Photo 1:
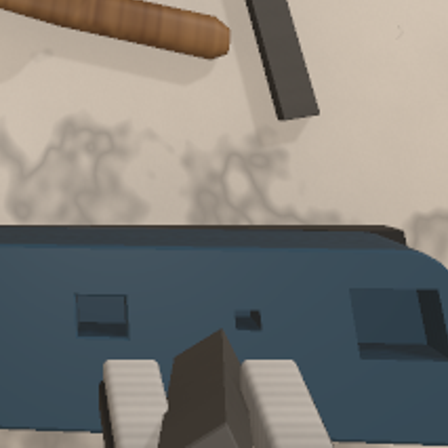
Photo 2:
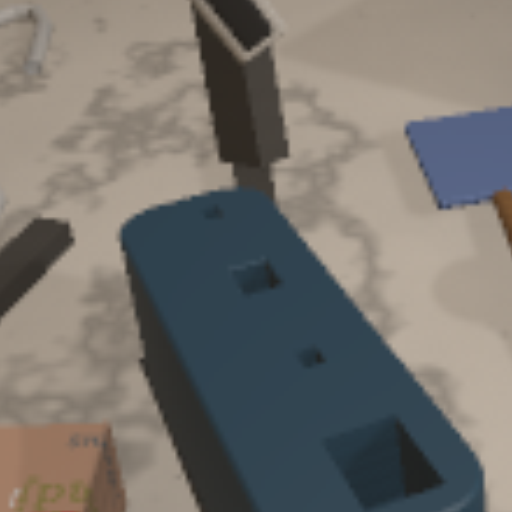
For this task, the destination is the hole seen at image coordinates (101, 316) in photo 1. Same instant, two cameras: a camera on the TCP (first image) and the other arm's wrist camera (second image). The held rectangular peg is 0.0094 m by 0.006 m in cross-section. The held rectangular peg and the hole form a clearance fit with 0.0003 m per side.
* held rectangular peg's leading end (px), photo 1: (208, 362)
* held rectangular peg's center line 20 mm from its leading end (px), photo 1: (207, 394)
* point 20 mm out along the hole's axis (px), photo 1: (102, 339)
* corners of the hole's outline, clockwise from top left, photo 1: (75, 296), (125, 297), (127, 337), (77, 336)
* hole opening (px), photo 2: (255, 276)
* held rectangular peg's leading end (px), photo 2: (254, 159)
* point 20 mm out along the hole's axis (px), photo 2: (237, 172)
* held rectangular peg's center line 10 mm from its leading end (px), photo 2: (243, 96)
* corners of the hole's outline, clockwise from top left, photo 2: (229, 269), (264, 259), (282, 283), (245, 294)
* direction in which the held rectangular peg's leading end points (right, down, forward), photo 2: [0.14, 0.96, 0.26]
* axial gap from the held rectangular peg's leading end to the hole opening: 29.4 mm
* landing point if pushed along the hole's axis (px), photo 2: (281, 325)
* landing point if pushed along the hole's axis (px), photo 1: (190, 324)
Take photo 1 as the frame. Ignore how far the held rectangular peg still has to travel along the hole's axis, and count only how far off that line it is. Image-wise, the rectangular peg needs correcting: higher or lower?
Higher
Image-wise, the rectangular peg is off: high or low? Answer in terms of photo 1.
Low
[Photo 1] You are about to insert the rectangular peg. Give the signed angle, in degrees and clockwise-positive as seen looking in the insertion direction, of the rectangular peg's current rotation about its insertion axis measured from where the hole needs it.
-27°
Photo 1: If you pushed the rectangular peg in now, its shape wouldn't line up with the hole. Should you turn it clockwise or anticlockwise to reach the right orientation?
Turn it clockwise.
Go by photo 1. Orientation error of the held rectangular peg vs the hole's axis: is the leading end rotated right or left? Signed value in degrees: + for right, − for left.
7
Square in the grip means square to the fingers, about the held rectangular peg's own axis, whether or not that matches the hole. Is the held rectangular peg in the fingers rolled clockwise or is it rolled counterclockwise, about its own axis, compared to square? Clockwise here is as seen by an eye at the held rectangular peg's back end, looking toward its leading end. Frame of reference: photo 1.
counterclockwise
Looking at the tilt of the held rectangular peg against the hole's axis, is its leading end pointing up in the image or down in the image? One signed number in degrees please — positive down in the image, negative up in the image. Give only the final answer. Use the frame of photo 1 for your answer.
1
